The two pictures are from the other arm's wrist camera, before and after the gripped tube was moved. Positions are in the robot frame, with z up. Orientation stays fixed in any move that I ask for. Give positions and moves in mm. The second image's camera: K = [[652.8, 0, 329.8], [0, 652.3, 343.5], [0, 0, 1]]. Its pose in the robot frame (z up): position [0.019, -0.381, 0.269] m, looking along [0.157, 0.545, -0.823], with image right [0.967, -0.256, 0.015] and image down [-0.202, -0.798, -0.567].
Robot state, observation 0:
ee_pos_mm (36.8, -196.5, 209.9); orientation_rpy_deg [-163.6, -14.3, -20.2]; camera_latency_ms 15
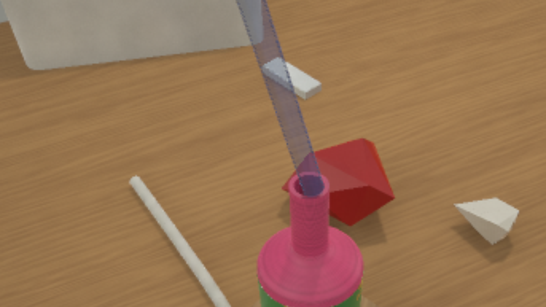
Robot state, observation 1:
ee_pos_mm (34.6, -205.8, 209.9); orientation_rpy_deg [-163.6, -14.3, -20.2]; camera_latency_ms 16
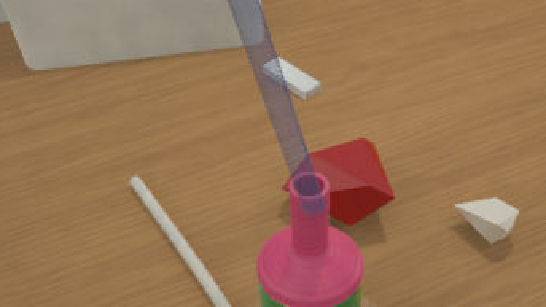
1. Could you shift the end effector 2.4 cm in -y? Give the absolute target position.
(34.6, -229.8, 209.9)
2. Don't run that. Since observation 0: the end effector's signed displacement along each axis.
(-2.2, -9.3, 0.0)
